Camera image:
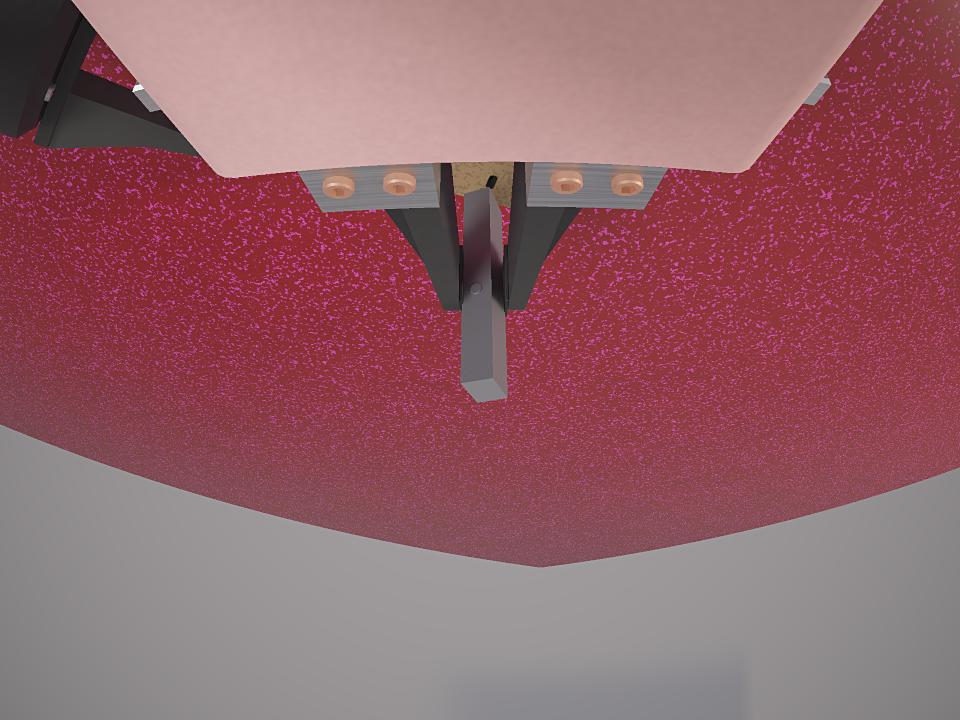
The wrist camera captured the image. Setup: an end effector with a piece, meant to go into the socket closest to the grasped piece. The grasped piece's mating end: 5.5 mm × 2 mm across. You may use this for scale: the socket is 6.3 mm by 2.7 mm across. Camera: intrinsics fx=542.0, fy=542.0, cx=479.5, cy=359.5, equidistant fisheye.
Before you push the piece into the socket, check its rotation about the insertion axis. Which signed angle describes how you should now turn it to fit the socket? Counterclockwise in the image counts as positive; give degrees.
-37.2°

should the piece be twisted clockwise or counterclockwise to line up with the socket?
clockwise

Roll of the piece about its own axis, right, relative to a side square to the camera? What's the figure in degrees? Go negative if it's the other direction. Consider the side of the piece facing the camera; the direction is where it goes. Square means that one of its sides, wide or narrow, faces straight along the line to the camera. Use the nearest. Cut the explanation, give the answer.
-19.0

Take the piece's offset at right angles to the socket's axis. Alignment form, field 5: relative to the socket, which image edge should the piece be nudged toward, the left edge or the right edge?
Right edge

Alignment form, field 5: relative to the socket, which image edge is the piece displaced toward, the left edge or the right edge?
Left edge

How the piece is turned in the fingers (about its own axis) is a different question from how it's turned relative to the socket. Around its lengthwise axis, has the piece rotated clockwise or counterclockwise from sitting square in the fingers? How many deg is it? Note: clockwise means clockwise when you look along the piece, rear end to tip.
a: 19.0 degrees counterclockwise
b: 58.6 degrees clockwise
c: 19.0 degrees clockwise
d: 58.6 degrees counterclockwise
a

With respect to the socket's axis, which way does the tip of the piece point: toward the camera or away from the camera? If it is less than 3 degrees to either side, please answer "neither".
neither

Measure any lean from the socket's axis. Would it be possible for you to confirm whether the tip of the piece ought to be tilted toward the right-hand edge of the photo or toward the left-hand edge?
It ought to be tilted toward the right-hand edge.

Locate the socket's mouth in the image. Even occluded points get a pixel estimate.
(491, 182)

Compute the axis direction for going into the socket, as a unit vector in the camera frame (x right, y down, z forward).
[0.03, -0.87, 0.49]

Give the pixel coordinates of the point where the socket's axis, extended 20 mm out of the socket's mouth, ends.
(490, 224)

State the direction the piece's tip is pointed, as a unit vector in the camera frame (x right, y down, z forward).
[0.00, -0.87, 0.48]

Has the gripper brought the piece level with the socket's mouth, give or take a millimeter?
no

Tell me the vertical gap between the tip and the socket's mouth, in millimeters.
5.4 mm

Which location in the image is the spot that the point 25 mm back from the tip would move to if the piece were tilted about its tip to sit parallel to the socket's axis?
(480, 249)

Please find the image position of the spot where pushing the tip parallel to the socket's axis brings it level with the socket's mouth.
(483, 182)
